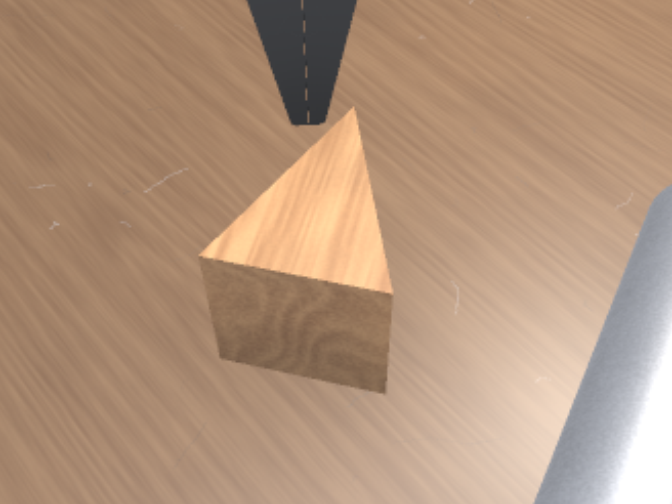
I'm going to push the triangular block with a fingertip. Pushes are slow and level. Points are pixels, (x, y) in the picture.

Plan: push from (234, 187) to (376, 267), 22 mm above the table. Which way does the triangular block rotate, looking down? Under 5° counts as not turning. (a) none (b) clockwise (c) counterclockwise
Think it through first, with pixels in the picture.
In the picture, it goes mostly right.
The center of mass is at (318, 269).
The push's line passes above the center of mass.
Pushing right, above the center of mass, turns it clockwise.
Answer: b
